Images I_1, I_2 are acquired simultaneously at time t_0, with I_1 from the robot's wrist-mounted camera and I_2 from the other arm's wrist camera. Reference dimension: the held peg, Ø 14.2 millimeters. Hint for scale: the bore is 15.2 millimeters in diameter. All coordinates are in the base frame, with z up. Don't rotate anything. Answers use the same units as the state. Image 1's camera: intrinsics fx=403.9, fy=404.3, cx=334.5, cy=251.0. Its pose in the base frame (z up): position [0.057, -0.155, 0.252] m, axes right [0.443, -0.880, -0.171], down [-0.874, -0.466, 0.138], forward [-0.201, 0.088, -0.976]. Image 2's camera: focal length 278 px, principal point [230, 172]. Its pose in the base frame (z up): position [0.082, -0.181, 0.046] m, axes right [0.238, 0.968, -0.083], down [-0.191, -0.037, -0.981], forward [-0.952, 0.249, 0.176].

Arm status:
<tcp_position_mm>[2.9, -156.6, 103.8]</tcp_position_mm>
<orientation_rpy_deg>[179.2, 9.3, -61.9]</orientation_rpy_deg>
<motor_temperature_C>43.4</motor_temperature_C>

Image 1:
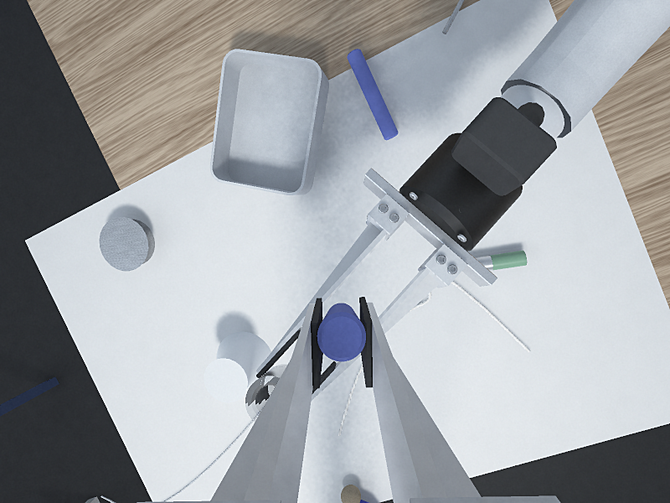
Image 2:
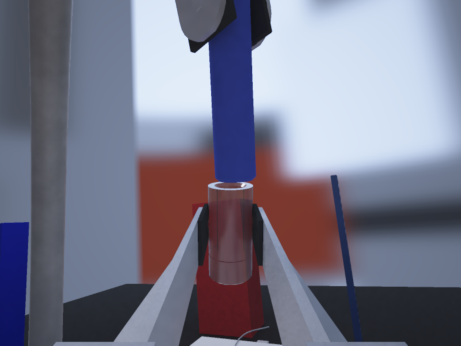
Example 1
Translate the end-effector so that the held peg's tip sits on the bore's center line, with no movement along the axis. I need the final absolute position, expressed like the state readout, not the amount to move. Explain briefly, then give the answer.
Now at [2.9, -156.6, 103.8]
Move by [-51.9, 12.4, 18.0]
x: 2.9 - 51.9 = -49.0
y: -156.6 + 12.4 = -144.2
z: 103.8 + 18.0 = 121.8
Answer: [-49.0, -144.2, 121.8]
